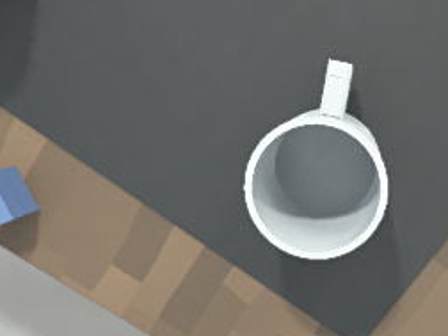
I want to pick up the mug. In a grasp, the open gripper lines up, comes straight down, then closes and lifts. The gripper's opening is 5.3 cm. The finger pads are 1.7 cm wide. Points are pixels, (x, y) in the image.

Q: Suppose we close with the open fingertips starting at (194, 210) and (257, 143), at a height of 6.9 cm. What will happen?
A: A finger hits the mug on the way in.
